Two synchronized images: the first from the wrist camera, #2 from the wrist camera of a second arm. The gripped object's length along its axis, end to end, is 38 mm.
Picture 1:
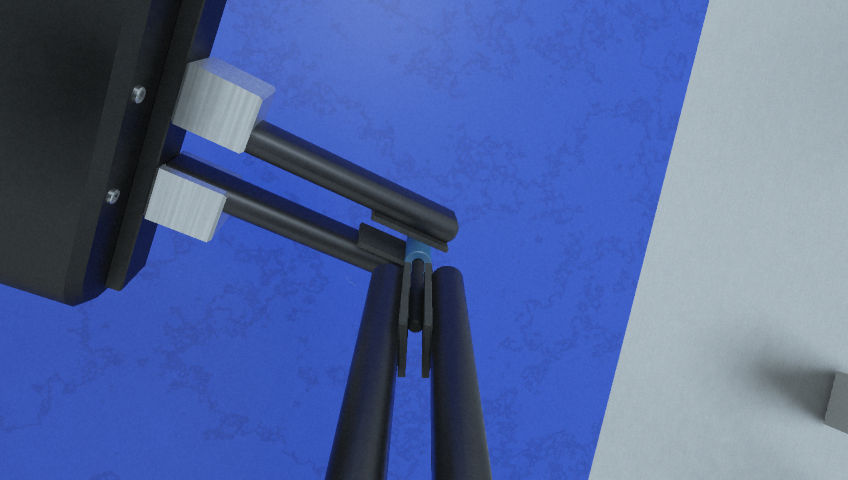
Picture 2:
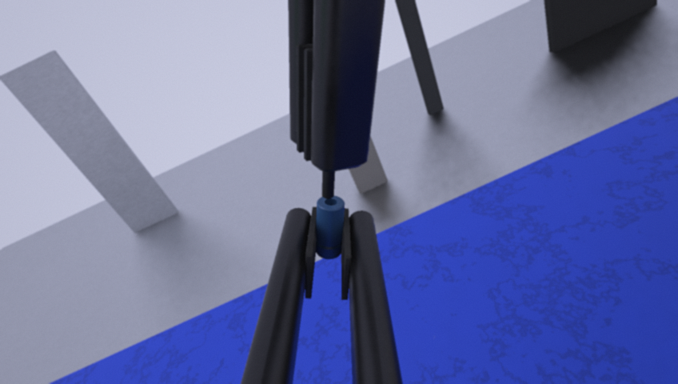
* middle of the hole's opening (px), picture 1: (418, 263)
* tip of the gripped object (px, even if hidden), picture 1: (417, 263)
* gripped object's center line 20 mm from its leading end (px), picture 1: (416, 293)
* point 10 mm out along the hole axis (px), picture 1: (417, 277)
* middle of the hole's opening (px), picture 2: (330, 201)
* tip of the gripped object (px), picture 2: (327, 196)
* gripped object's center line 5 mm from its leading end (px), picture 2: (328, 184)
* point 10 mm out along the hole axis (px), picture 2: (331, 177)
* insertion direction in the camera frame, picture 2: [-0.05, 0.85, 0.52]
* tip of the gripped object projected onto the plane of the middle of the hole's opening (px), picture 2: (327, 202)
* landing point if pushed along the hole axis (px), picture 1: (417, 260)
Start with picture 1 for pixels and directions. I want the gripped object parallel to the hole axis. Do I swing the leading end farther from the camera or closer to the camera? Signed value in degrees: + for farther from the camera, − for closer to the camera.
0
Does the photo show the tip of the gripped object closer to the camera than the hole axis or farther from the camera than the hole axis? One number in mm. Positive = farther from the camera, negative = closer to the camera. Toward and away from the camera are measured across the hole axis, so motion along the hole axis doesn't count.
-1.3
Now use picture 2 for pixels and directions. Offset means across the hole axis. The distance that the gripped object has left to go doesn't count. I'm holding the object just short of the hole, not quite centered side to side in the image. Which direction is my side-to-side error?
Leftward.
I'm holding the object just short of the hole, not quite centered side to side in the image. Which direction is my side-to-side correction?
Rightward.
